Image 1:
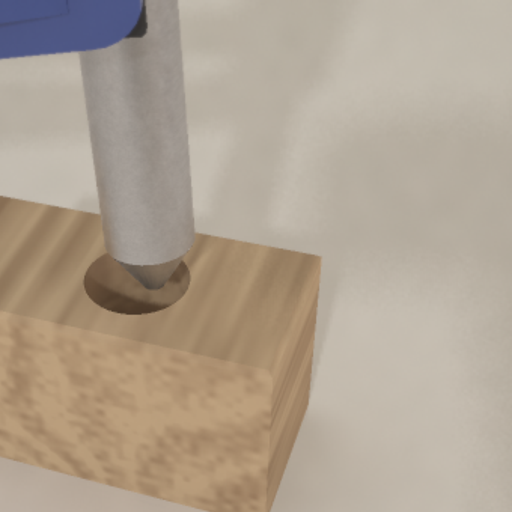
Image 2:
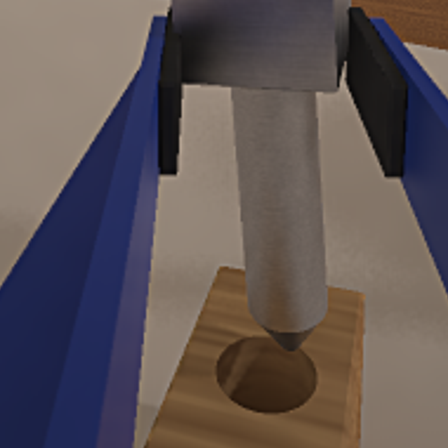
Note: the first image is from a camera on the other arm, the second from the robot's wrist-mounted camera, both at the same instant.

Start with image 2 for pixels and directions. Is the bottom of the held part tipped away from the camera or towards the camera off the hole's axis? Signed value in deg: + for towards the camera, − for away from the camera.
-3.6
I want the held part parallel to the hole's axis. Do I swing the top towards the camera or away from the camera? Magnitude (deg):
away, 3.6°
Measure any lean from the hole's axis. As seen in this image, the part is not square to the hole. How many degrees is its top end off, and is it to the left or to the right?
4.4 degrees, to the left
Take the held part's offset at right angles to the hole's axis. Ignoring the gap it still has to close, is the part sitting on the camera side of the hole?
No
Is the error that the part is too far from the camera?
Yes
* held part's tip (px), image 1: x=154, y=283
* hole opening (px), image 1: x=136, y=278
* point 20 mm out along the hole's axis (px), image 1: x=130, y=169
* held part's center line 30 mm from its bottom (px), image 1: x=134, y=97
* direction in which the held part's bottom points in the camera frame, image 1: [0.10, 0.76, 0.64]
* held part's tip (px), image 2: x=290, y=344
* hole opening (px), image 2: x=266, y=372
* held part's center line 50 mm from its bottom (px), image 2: x=271, y=61
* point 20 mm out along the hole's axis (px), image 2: x=268, y=258
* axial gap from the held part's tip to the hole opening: 2.6 mm
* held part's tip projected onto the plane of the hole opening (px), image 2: x=290, y=358
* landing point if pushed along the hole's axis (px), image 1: x=155, y=297
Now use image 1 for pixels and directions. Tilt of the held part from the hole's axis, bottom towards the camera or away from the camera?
towards
